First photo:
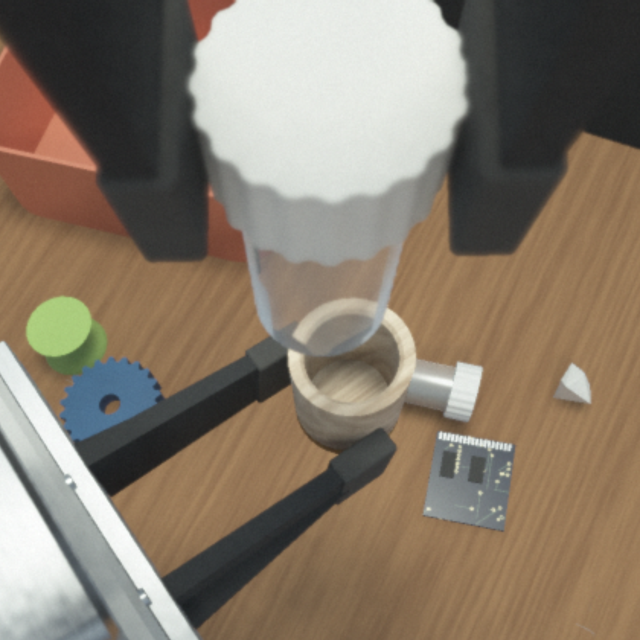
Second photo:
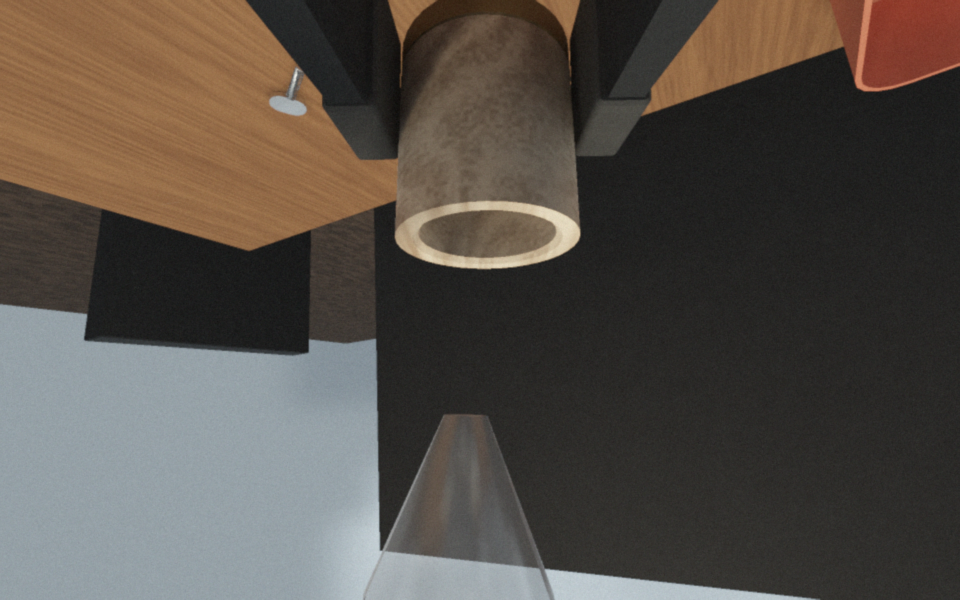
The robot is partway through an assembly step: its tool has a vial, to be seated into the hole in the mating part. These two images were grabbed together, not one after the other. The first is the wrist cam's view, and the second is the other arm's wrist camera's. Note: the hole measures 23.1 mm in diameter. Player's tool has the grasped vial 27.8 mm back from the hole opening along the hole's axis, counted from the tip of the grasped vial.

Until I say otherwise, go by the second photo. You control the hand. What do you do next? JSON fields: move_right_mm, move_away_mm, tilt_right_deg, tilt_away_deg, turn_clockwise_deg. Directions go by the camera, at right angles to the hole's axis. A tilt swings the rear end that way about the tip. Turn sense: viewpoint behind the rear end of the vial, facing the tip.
{"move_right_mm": 3.3, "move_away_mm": 11.2, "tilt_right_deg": 2, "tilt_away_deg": 0, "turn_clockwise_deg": 0}
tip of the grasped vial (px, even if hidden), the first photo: (319, 342)
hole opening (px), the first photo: (351, 355)
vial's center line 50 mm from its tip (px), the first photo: (325, 180)
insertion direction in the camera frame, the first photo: [0.06, 0.26, 0.97]
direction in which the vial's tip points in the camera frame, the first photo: [0.03, 0.23, 0.97]
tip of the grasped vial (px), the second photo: (465, 415)
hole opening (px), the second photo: (487, 241)
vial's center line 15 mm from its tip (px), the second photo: (461, 543)
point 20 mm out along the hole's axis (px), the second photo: (488, 361)
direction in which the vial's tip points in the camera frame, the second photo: [0.03, -0.98, 0.22]
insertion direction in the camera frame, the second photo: [-0.01, -0.97, 0.22]
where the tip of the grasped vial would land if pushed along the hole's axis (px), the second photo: (465, 213)
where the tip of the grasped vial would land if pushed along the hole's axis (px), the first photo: (321, 391)
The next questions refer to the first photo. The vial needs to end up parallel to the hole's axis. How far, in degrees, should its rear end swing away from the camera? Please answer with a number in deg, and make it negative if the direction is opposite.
+1
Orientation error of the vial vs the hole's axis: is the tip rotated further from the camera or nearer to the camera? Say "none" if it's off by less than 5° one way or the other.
none
